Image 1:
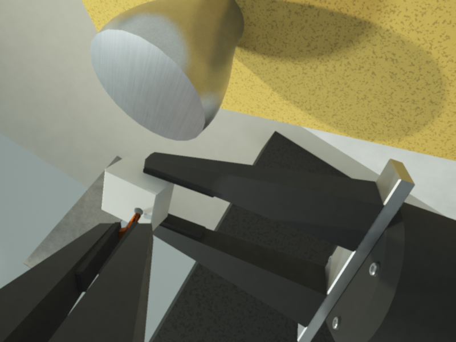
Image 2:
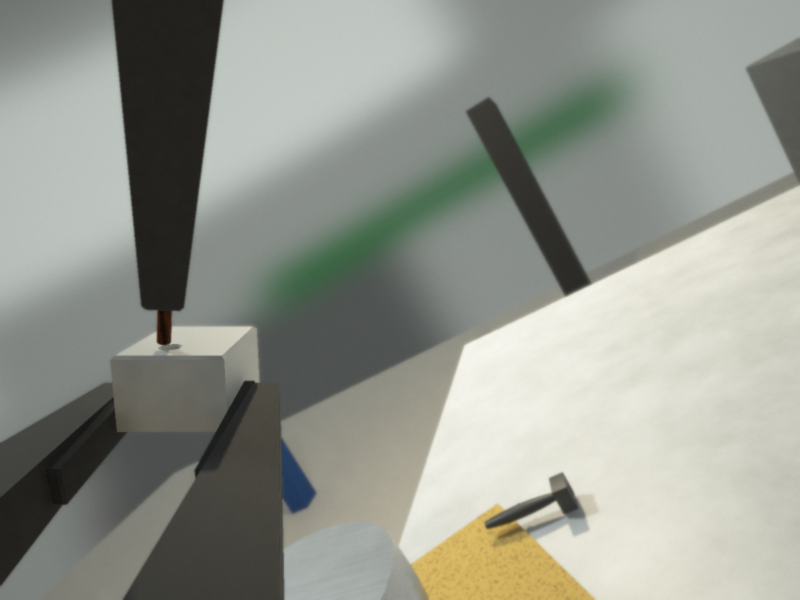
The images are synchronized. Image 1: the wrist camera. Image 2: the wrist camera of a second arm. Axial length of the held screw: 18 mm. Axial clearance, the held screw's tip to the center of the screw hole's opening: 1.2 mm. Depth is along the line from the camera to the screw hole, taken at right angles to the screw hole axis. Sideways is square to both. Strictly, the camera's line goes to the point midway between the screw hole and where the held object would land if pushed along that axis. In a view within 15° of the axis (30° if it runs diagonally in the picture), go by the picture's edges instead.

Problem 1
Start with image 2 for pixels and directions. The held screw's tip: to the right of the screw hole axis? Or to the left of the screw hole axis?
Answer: left
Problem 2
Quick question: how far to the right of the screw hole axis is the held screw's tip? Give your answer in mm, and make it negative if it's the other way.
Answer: -1.2
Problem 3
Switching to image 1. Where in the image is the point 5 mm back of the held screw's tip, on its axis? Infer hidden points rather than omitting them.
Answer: (134, 220)
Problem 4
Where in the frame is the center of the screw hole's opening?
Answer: (138, 212)
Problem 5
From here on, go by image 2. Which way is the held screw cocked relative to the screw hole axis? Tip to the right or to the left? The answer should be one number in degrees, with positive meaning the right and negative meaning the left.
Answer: -5
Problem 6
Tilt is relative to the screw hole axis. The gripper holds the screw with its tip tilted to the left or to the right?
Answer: The tip is tilted to the left.
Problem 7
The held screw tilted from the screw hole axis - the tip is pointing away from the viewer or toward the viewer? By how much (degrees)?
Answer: 19° away
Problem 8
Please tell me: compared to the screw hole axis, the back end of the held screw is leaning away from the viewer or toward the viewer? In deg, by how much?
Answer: 19° toward
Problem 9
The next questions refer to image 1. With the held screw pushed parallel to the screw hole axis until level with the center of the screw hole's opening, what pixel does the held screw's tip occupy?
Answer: (139, 214)
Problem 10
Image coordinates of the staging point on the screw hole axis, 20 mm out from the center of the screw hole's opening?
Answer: (109, 237)
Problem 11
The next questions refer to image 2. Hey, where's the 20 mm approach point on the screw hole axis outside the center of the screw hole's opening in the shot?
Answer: (163, 252)
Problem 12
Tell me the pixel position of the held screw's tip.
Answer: (163, 341)
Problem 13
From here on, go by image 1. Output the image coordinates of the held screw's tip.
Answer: (137, 215)
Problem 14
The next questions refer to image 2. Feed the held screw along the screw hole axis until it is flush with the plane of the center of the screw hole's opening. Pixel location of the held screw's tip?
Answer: (164, 347)
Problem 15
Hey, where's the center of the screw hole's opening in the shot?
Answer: (170, 347)
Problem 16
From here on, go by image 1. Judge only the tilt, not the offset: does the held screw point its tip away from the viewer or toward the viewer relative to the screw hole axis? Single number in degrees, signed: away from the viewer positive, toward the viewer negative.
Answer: 18
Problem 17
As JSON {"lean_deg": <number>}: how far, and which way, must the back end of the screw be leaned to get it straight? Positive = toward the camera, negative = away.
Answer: {"lean_deg": -18}
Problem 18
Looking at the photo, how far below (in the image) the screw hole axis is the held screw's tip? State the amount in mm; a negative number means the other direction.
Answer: 0.9
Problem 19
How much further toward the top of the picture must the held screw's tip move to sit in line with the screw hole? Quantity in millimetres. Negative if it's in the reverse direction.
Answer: 0.9
